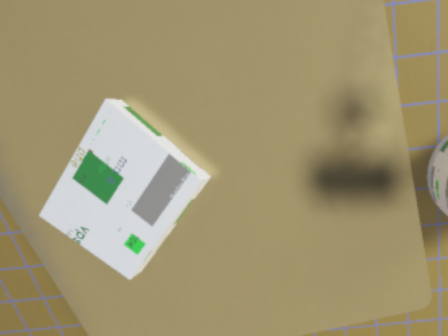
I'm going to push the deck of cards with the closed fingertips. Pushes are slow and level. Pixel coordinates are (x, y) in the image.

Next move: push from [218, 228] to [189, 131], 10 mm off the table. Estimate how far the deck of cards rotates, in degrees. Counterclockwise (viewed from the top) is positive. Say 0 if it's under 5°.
26
